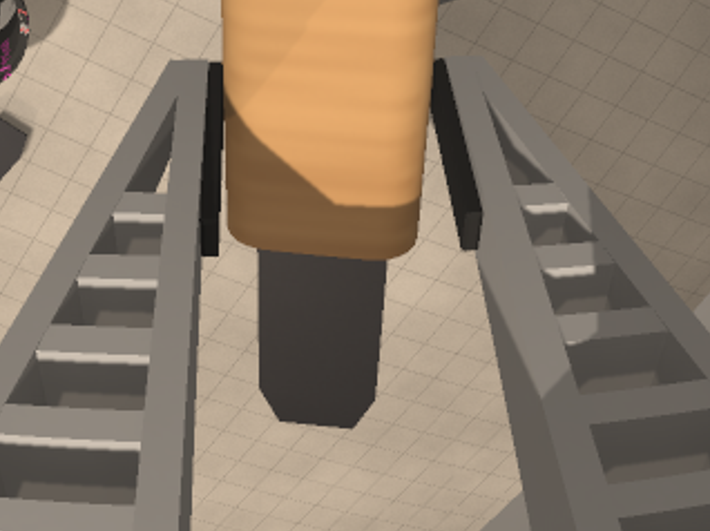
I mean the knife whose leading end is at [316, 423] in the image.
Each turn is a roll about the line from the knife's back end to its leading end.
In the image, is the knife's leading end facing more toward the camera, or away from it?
away
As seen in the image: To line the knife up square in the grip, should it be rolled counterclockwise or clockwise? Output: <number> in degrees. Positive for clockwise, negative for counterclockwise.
-10
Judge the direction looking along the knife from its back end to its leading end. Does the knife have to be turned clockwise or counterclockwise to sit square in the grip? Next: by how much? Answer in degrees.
10° counterclockwise
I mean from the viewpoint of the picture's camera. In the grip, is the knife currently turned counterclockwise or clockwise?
clockwise
